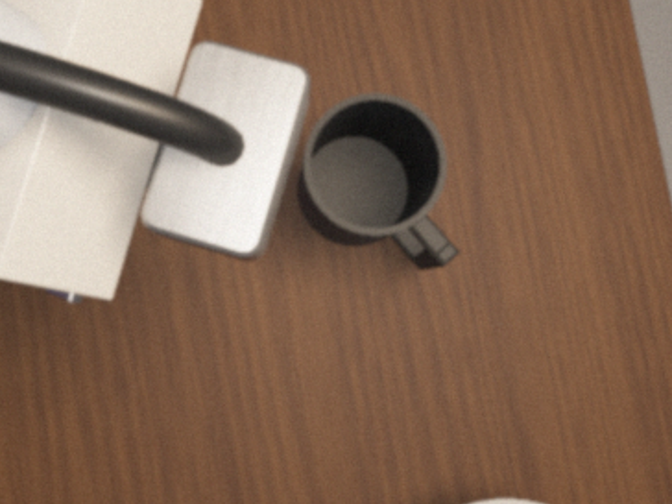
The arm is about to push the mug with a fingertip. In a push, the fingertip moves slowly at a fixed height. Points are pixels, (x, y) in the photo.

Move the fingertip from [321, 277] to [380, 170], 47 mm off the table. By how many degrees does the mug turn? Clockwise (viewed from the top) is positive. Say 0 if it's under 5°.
0
